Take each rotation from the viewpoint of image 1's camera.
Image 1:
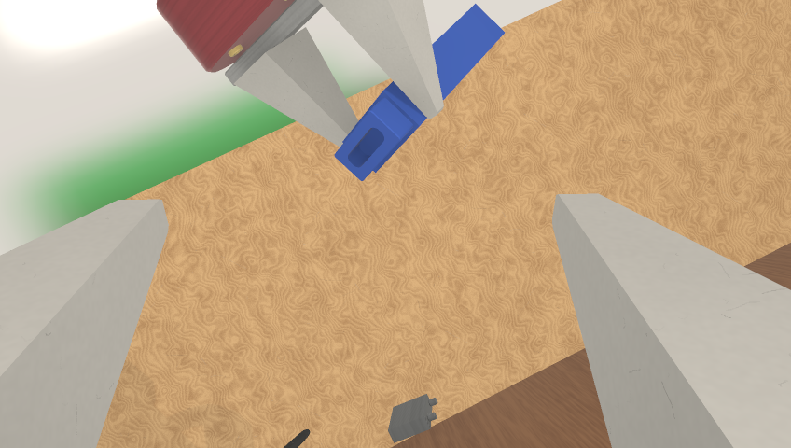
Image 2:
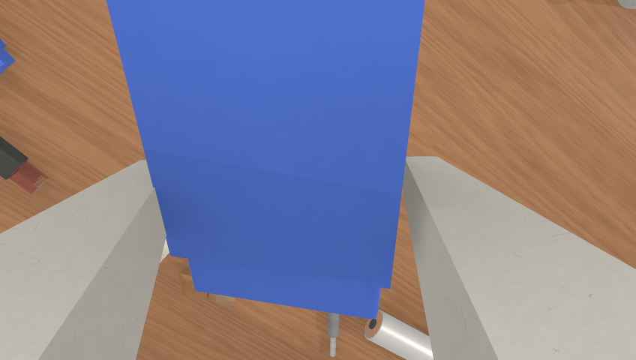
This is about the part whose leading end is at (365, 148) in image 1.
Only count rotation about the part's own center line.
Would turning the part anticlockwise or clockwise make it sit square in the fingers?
clockwise
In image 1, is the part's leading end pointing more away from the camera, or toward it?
toward
